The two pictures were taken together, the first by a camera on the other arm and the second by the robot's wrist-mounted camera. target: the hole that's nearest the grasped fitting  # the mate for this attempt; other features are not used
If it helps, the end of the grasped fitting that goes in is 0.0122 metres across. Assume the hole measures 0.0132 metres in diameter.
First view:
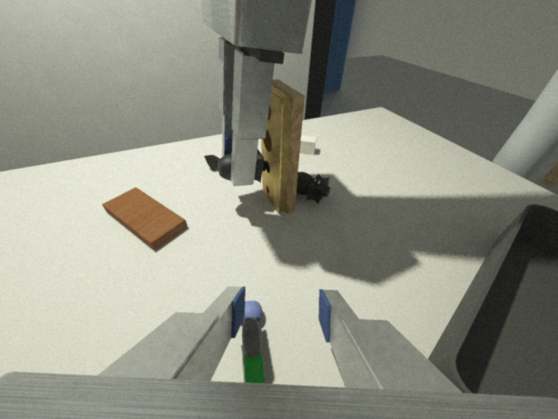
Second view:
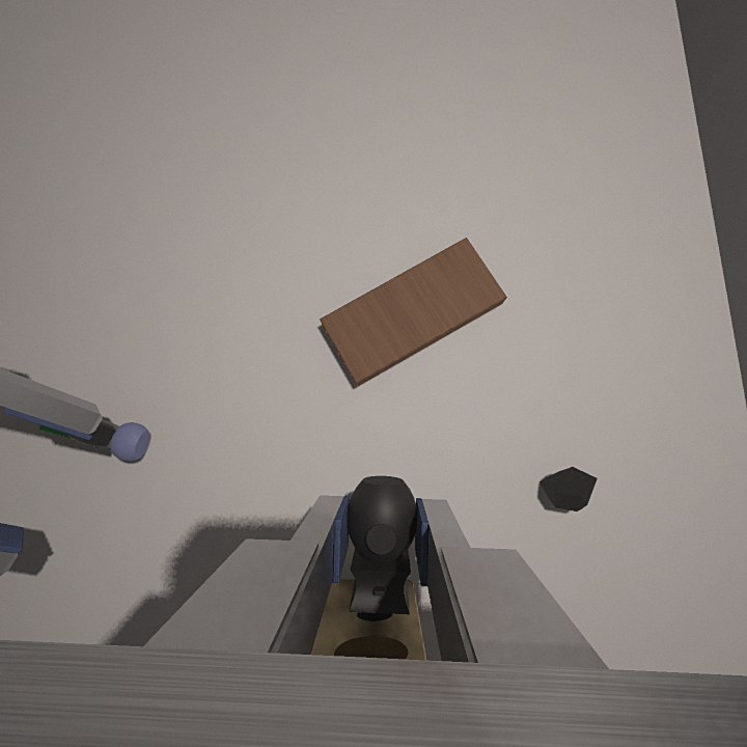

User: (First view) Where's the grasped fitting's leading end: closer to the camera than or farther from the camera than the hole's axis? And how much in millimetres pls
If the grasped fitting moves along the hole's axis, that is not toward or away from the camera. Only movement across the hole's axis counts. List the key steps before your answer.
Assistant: The first view: tip at (264, 165), hole at (267, 166)
The second view: tip at (379, 606), hole at (374, 613)
Let g be the gap along the axis, d the offset away from the first view's camera, and s the offset downward in the first view
s ≈ -2.1 mm
In the first view it looks 3.0 mm out along the axis: 0.94 g + 0.33 d = 3.0
In the second view it looks 2.0 mm across the axis (right is positive): 0.85 d - 0.53 s = 2.0
Solving: g = 2.8 mm, d = 1.0 mm
So: farther, 1.0 mm
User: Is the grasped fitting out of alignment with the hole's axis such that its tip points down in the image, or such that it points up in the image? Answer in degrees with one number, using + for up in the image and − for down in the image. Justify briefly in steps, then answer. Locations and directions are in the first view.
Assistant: Tip at (264, 165)
30 mm back along its center line: (235, 167)
If it were straight, that would be at (236, 171)
The difference has a component of 4.7 px up in the image
At about 1.02 px/mm, that's 4.7 / 1.02 = 4.6 mm
Its tail end leans asin(4.6 / 30) = 9° that way, so its tip points down in the image
So: -9
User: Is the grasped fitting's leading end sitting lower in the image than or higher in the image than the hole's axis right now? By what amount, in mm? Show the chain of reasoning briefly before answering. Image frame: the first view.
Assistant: Tip at (264, 165), hole at (267, 166)
Gap along the axis ≈ 2.8 mm
Pushed straight in, it lands at (266, 164)
Its miss has a component of 2.0 px up in the image
Scale that way ≈ 0.98 px/mm
Offset = 2.0 / 0.98 = 2.0 mm
So: higher, 2.0 mm
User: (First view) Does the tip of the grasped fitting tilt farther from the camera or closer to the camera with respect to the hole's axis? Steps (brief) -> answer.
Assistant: If it were straight, the grasped fitting would be seen about 71° from end-on
It's seen about 70° from end-on
Its tail end leans 71 - 70 = 1° closer to the camera, so its tip points farther from the camera
So: farther
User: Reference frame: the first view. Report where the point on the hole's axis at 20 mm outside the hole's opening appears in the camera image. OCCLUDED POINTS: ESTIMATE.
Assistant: (249, 171)
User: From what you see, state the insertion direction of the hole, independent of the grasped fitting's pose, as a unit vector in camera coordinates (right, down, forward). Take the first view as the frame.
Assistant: [0.91, -0.28, 0.32]
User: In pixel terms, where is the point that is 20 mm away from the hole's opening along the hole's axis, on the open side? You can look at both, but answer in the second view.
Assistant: (373, 556)
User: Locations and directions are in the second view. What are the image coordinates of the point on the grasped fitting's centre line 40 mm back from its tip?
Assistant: (382, 497)
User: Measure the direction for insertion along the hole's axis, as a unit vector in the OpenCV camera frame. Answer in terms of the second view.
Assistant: [0.02, 0.98, -0.19]
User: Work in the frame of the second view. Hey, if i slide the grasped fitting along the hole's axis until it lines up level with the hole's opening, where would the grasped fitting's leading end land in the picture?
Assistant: (380, 615)
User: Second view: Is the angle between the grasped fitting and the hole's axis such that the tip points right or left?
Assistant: left
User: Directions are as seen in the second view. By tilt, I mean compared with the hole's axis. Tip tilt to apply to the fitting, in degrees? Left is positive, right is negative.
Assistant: -3°
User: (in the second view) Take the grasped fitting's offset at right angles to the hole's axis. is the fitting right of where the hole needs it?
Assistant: yes
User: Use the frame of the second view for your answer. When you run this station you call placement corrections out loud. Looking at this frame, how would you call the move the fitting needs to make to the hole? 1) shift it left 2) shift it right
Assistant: 1
